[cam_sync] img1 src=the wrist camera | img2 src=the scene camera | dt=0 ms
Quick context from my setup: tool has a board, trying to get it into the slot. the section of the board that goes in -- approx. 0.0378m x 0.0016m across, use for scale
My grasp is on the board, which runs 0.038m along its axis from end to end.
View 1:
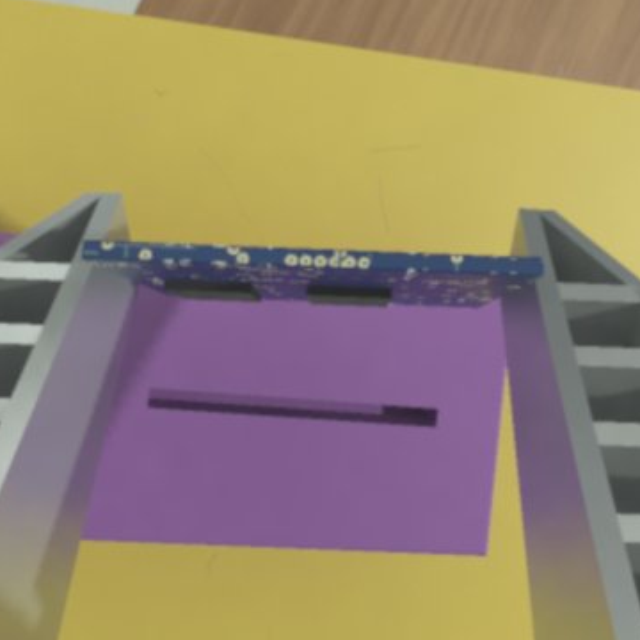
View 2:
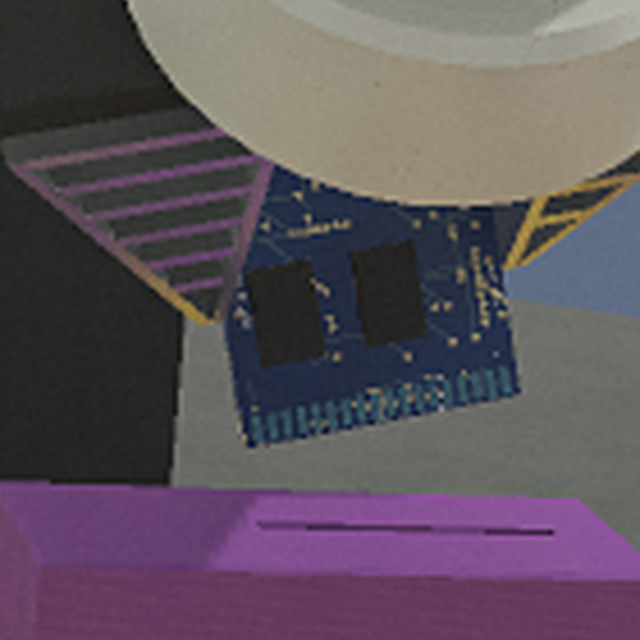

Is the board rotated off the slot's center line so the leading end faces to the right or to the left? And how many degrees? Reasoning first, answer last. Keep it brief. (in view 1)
Leading end at x=323, y=295
30 mm back along its center line: x=315, y=269
If it were straight, that would be at x=382, y=331
The difference has a component of 63.7 px to the left
At about 10.82 px/mm, that's 63.7 / 10.82 = 5.9 mm
Its tail end leans asin(5.9 / 30) = 11° that way, so its leading end points to the right
So: right, 11 degrees

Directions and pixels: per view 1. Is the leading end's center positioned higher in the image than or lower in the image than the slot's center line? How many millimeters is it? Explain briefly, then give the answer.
Leading end at x=323, y=295, slot at x=297, y=408
Gap along the axis ≈ 9.9 mm
Pushed straight in, it lands at x=310, y=287
Its miss has a component of 120.1 px toward the top of the picture
Scale that way ≈ 7.59 px/mm
Offset = 120.1 / 7.59 = 15.8 mm
So: higher, 15.8 mm

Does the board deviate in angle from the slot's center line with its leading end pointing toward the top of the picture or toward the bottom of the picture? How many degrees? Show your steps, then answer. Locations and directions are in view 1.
Leading end at x=323, y=295
30 mm back along its center line: x=315, y=269
If it were straight, that would be at x=382, y=331
The difference has a component of 62.4 px toward the top of the picture
At about 11.1 px/mm, that's 62.4 / 11.1 = 5.6 mm
Its tail end leans asin(5.6 / 30) = 11° that way, so its leading end points toward the bottom of the picture
So: down, 11 degrees

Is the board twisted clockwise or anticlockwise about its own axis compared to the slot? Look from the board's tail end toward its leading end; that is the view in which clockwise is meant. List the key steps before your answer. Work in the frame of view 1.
Across its leading end, its midline runs from x=170, y=289 to x=477, y=301
Matched to the slot, that would run from x=171, y=281 to x=477, y=310
So it's rolled about 3° anticlockwise
So: anticlockwise

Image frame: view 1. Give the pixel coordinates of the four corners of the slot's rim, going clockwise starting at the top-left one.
x=149, y=387, x=438, y=408, x=436, y=427, x=146, y=407

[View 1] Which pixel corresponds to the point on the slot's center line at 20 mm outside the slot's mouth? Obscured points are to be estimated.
x=323, y=449

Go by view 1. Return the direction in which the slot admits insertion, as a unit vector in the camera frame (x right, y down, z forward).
[-0.20, 0.03, 0.98]

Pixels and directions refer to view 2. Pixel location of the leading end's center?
x=382, y=421

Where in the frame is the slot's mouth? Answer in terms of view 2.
x=407, y=528

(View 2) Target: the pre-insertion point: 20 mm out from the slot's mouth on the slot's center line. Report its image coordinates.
x=423, y=374

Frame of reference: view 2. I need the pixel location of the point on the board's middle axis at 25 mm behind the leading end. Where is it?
x=352, y=231

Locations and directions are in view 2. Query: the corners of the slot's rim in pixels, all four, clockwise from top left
x=256, y=522, x=550, y=529, x=556, y=535, x=260, y=527

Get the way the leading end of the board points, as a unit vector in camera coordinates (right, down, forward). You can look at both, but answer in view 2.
[0.16, 0.98, 0.14]

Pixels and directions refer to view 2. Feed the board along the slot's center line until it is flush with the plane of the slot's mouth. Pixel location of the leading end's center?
x=375, y=495
